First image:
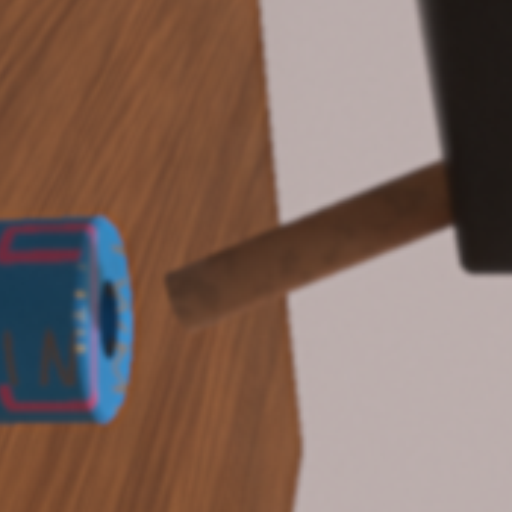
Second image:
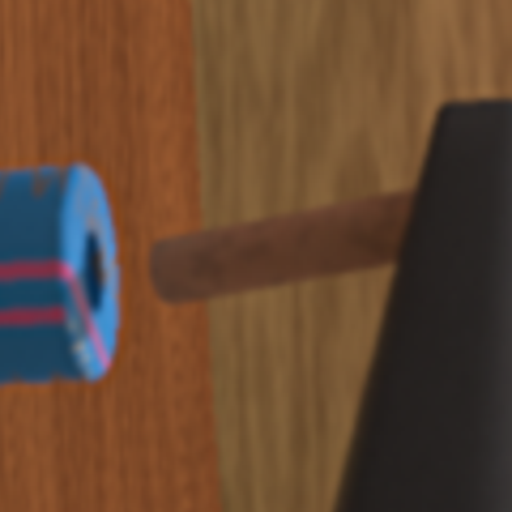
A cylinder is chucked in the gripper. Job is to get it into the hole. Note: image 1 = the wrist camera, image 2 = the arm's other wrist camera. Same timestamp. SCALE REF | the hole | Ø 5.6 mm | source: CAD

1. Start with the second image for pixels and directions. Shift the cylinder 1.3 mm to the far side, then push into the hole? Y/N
No. Swing the cylinder's back end 6.5° toward the bottom of the picture and 20.3° to the far side, pivoting on its leading end. Then make that move, and slide it straight in.
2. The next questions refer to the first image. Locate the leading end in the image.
[179, 303]
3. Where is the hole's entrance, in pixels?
[108, 319]
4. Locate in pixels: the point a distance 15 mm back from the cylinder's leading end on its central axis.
[380, 219]
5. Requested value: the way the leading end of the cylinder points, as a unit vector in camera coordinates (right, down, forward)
[-0.93, 0.36, 0.11]
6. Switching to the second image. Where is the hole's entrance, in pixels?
[94, 272]
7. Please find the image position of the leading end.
[167, 272]
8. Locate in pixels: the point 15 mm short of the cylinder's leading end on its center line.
[366, 233]
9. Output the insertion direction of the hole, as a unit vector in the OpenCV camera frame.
[-1.00, 0.06, 0.00]
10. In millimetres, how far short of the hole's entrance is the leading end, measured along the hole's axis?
5.3 mm
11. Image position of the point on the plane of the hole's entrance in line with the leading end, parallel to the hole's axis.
[89, 276]
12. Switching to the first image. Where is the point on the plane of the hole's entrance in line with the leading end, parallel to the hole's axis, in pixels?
[105, 305]
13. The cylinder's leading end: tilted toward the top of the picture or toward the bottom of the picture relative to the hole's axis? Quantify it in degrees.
Down, 20.7°
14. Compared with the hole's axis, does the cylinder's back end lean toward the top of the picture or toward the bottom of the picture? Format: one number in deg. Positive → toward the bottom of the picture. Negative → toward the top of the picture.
-20.7
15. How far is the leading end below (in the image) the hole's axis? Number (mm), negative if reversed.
-1.0
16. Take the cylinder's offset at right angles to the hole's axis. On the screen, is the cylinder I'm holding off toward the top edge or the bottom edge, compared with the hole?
top
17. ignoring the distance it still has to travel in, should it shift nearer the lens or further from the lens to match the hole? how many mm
further from the lens, 0.9 mm
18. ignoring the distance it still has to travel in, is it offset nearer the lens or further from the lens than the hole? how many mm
nearer the lens, 0.9 mm
